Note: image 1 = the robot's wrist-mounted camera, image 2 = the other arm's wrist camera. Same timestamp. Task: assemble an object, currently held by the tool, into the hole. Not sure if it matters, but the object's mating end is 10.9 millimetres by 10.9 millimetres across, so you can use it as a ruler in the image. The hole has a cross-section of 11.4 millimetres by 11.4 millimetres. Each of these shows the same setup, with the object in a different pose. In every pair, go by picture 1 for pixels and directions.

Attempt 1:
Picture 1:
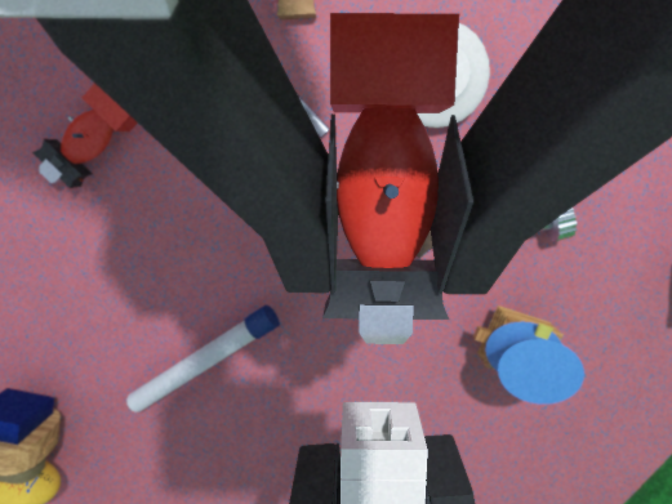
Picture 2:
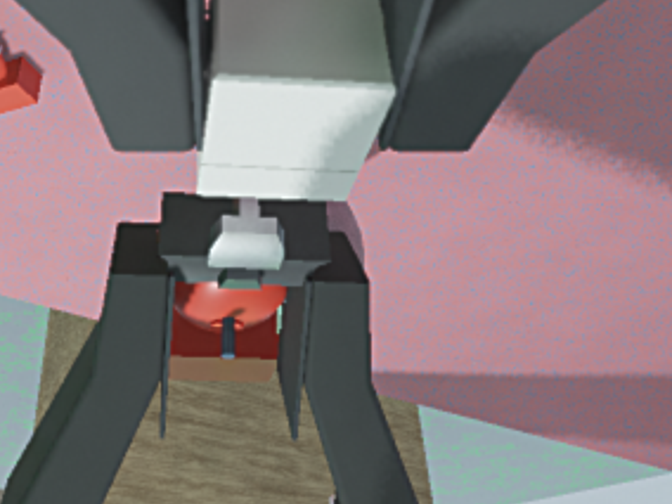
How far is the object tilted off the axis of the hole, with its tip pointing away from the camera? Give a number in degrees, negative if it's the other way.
0

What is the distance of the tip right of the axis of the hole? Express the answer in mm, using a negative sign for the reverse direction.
0

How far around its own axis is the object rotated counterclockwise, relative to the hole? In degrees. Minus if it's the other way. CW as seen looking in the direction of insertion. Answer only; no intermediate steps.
0

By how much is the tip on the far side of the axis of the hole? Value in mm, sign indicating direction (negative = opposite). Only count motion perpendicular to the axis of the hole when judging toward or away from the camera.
0

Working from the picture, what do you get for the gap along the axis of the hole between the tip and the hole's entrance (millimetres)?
21

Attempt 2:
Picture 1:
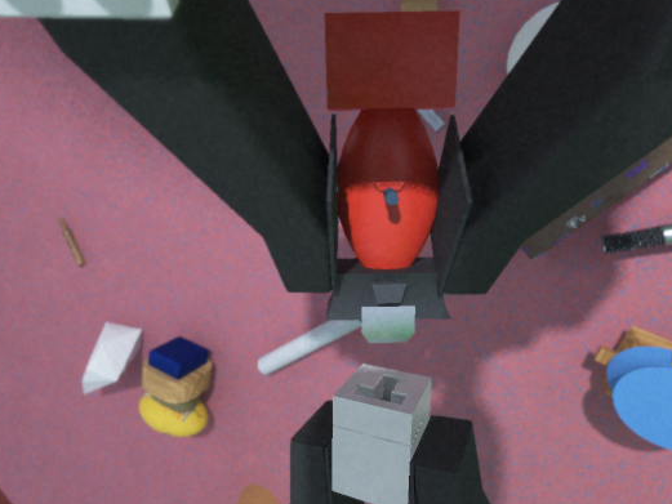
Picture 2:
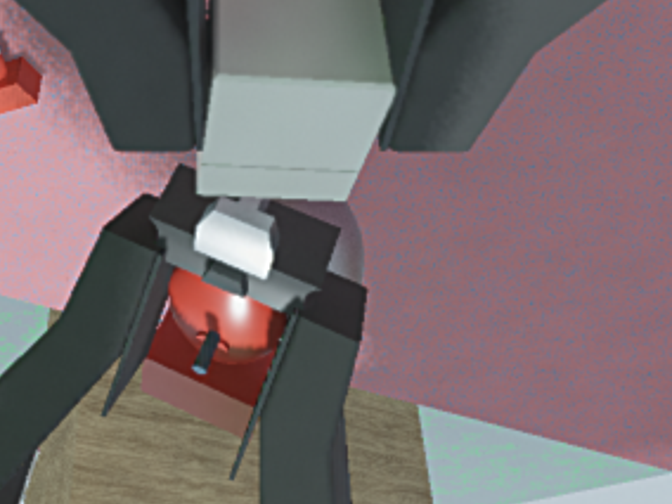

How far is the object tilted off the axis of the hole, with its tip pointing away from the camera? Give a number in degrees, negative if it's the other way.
6

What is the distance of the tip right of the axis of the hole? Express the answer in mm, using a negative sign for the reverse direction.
0

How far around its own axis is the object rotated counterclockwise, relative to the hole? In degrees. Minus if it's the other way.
23

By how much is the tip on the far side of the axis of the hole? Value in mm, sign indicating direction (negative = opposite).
-2

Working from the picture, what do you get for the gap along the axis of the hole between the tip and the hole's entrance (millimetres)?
14

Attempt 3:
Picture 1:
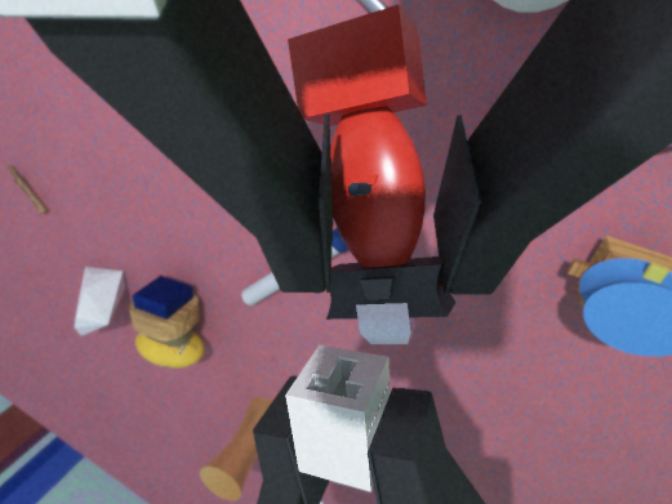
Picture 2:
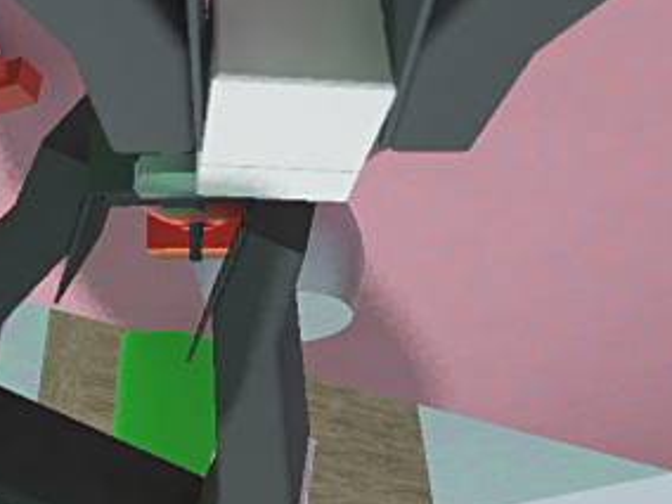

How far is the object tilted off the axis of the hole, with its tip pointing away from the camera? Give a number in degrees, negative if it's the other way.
-18

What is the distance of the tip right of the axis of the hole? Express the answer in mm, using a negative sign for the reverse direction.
13

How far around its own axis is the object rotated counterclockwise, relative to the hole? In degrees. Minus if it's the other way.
0

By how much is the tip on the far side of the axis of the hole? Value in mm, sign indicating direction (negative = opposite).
-1

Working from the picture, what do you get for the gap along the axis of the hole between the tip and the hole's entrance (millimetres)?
10

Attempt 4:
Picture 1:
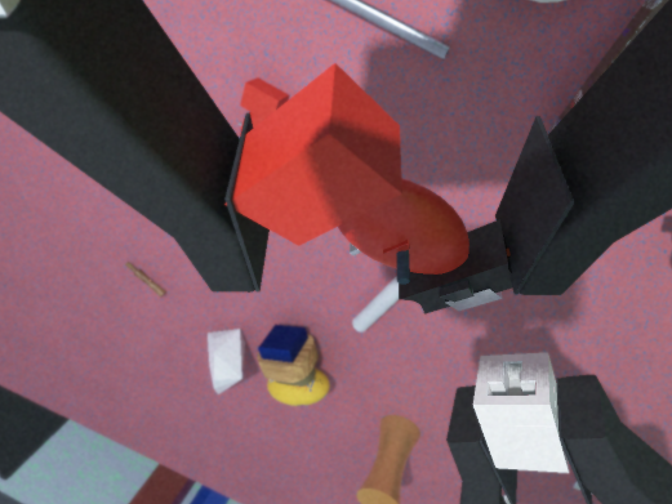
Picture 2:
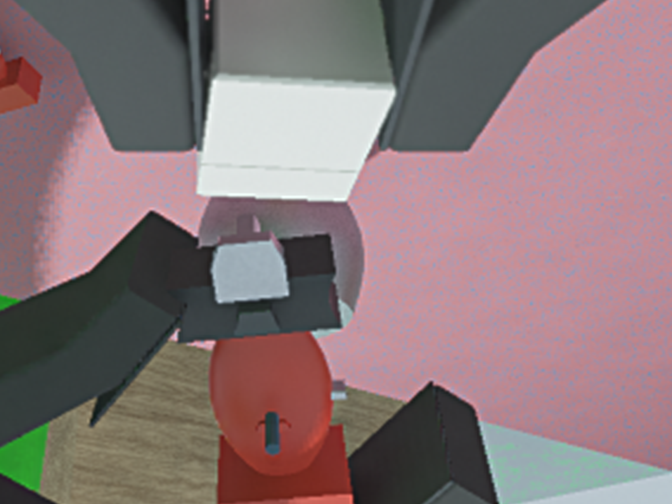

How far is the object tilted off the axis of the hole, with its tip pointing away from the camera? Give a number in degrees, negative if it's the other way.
29

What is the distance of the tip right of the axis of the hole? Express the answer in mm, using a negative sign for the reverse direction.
0

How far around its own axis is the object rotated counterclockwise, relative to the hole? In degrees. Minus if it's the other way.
1

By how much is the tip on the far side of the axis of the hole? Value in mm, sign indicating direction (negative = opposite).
0

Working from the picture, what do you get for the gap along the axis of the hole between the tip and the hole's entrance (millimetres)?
28
